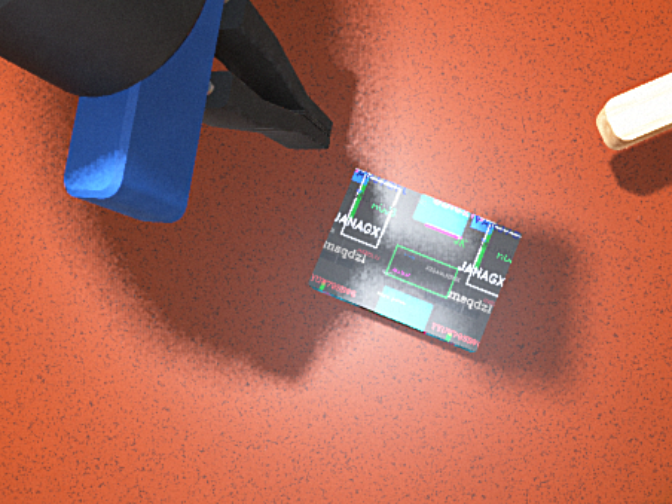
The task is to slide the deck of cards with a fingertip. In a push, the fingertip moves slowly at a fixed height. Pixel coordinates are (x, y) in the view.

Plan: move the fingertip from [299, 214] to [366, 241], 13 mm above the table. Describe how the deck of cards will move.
It slides along with almost no turn.
